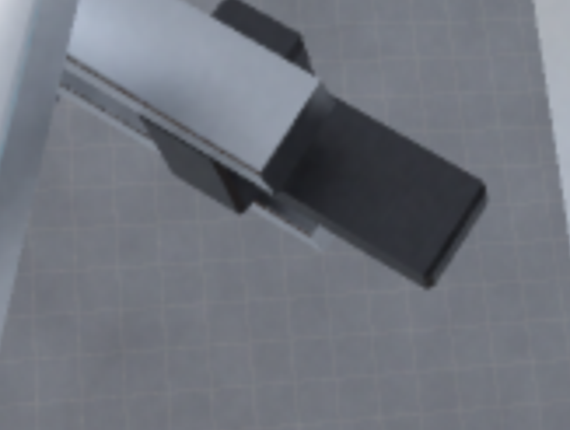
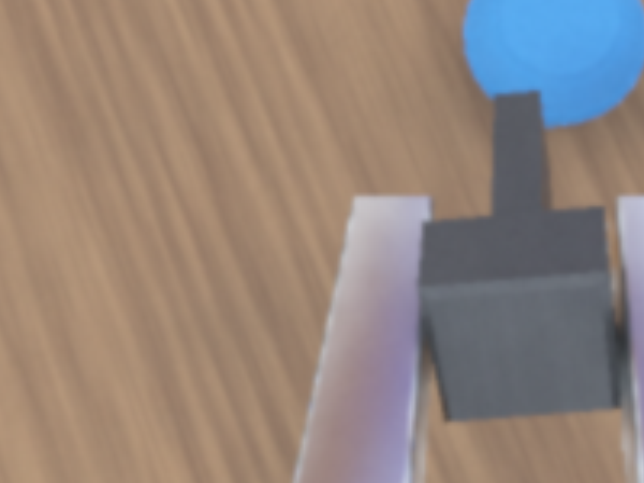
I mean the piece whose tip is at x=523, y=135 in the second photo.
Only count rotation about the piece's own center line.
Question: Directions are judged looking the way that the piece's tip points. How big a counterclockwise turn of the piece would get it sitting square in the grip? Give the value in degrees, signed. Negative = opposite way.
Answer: -6

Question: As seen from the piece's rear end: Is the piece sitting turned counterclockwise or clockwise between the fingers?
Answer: Counterclockwise

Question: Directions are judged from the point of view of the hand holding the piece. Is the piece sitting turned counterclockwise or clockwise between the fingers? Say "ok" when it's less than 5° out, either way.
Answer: Counterclockwise

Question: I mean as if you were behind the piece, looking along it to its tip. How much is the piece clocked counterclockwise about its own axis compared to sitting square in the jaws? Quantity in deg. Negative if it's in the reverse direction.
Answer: 6

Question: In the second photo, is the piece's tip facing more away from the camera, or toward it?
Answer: Away
